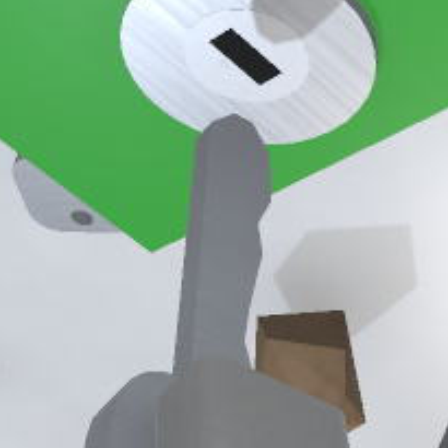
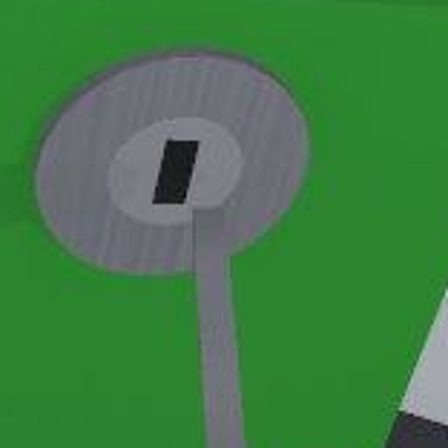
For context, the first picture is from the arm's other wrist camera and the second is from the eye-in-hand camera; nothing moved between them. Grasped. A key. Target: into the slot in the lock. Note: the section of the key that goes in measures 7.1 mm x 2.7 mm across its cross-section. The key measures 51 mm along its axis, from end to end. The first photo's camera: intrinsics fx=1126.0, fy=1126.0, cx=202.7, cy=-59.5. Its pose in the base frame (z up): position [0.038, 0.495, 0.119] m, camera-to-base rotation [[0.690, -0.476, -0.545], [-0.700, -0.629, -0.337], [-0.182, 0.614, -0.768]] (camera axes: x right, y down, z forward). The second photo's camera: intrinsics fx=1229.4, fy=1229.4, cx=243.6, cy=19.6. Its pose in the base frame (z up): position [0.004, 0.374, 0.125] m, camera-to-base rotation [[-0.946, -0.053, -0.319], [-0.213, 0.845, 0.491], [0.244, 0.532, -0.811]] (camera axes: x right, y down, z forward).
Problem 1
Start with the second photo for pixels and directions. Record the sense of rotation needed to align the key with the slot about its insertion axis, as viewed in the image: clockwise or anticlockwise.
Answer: clockwise

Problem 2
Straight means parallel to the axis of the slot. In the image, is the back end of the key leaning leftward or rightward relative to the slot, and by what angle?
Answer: Leftward, 9°

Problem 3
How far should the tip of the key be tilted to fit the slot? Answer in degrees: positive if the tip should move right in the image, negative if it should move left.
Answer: -9°

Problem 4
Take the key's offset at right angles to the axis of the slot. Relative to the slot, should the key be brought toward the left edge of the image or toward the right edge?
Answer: It should be brought toward the left edge.

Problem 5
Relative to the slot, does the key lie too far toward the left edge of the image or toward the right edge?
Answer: It lies too far toward the right edge.

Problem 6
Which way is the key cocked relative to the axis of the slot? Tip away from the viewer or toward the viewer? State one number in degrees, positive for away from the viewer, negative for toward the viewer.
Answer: 4

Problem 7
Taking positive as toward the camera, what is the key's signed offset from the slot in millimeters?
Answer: +0.9 mm

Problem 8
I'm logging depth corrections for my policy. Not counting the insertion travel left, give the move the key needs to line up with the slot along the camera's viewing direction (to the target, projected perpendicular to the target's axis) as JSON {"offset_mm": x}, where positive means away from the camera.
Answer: {"offset_mm": 0.9}
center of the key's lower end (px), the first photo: (235, 126)
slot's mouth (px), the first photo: (245, 56)
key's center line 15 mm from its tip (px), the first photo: (229, 240)
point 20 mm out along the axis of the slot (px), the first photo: (211, 211)
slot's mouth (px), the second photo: (175, 172)
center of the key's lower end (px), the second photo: (207, 216)
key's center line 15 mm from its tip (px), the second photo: (216, 340)
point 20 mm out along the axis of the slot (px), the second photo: (224, 325)
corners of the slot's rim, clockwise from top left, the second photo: (166, 139), (200, 140), (184, 203), (151, 203)
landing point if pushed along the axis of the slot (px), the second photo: (188, 160)
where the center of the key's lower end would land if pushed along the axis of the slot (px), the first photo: (248, 68)
